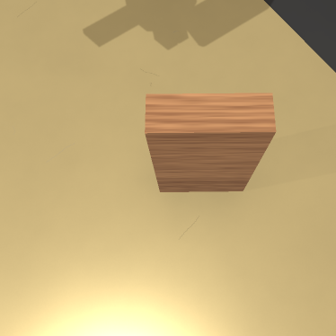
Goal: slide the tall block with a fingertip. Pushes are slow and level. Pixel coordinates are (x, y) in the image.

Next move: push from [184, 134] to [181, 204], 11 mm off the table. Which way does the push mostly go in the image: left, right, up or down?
down

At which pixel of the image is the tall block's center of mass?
[204, 152]

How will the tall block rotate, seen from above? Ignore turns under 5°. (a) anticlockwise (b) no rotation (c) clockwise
a
